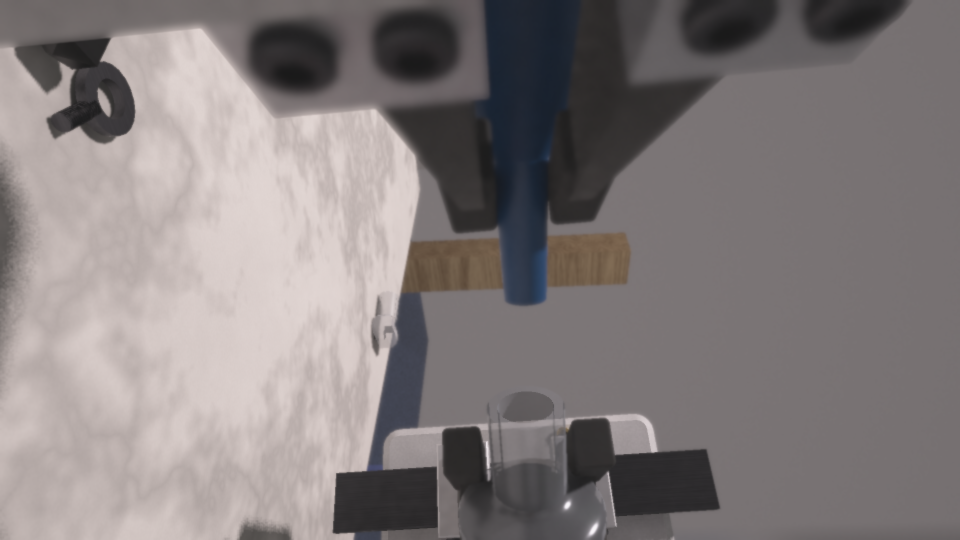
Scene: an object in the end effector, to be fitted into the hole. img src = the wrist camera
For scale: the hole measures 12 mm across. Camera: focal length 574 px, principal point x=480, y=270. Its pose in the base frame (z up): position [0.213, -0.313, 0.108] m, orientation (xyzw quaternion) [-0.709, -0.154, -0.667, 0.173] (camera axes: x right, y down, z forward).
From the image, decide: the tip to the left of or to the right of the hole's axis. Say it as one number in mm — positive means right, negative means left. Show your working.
Tip at x=525, y=298, hole at x=525, y=406
Gap along the axis ≈ 24.2 mm
Pushed straight in, it lands at x=530, y=403
Its miss has a component of 5.6 px right
Scale that way ≈ 4.72 px/mm
Offset = 5.6 / 4.72 = 1.2 mm
Final answer: 1.2
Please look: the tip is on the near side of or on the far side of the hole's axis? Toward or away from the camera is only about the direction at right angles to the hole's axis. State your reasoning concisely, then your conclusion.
Tip at x=525, y=298, hole at x=525, y=406
Gap along the axis ≈ 24.2 mm
Pushed straight in, it lands at x=530, y=403
Its miss has a component of 3.1 px to the far side
Scale that way ≈ 2.63 px/mm
Offset = 3.1 / 2.63 = 1.2 mm
Final answer: far side
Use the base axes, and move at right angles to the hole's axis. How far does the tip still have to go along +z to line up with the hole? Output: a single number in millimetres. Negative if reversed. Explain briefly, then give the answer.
Move right ≈ -1.2 mm, along [-0.02, 0.00, 1.00]
Move to the far side ≈ -1.2 mm, along [0.69, 0.72, 0.01]
z: -1.2 × 1.0 + -1.2 × 0.01 = -1.2 mm
Final answer: -1.2
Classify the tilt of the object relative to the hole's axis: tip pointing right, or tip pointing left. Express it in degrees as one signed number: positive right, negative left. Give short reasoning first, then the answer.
Tip at x=525, y=298
50 mm back along its center line: x=515, y=28
If it were straight, that would be at x=511, y=27
The difference has a component of 4.1 px right
At about 5.82 px/mm, that's 4.1 / 5.82 = 0.7 mm
Its back end leans asin(0.7 / 50) = 1° that way, so its tip points left
Final answer: -1
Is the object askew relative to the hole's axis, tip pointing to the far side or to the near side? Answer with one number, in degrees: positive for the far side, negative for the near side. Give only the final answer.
-3
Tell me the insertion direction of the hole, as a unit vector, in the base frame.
[0.72, -0.69, 0.02]
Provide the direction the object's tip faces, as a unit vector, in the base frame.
[0.69, -0.73, 0.01]
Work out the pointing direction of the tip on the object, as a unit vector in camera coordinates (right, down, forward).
[0.06, 0.96, 0.29]
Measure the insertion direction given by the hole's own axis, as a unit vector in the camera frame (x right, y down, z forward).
[0.08, 0.94, 0.33]
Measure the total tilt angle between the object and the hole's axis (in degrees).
3 degrees
